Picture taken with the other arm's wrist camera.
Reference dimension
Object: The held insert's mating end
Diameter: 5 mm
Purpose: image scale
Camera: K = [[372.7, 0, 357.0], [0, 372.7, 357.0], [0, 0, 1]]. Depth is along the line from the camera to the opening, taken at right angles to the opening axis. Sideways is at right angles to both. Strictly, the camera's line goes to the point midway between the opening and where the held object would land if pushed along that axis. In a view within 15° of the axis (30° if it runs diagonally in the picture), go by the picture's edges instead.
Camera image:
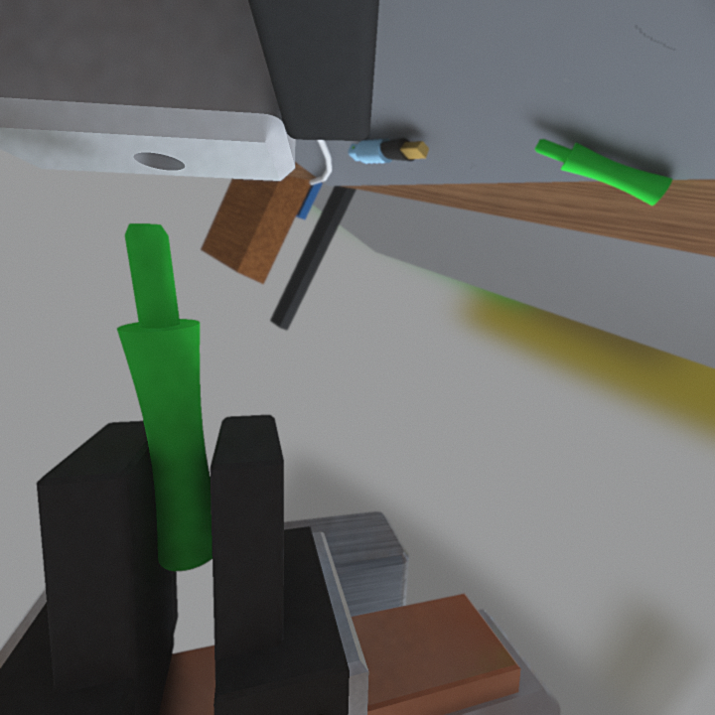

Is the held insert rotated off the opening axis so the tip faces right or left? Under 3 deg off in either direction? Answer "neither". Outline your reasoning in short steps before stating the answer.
Tip at (145, 224)
30 mm back along its center line: (176, 436)
If it were straight, that would be at (155, 448)
The difference has a component of 22.0 px right
At about 7.83 px/mm, that's 22.0 / 7.83 = 2.8 mm
Its rear end leans asin(2.8 / 30) = 5° that way, so its tip points left
=> left
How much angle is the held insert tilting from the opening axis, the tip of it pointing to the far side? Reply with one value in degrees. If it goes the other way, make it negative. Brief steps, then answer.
If it were straight, the held insert would be seen about 80° from end-on
It's seen about 86° from end-on
Its rear end leans 86 - 80 = 6° to the far side, so its tip points to the near side
=> -6
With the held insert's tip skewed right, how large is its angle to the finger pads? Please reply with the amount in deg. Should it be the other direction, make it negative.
-4
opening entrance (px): (160, 161)
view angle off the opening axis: 72 deg
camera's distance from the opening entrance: 5.9 cm
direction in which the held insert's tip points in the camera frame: [0.00, -0.96, -0.27]
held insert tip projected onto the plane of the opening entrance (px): (142, 161)
